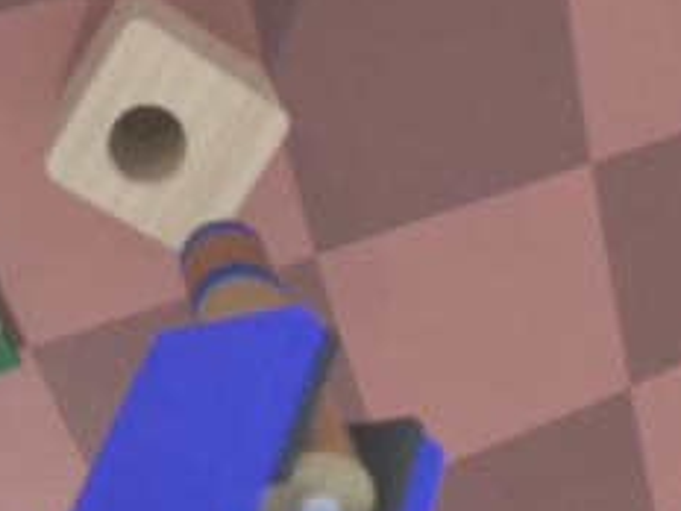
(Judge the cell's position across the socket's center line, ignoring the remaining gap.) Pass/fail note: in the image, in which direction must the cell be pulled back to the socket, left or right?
Left

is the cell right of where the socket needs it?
yes
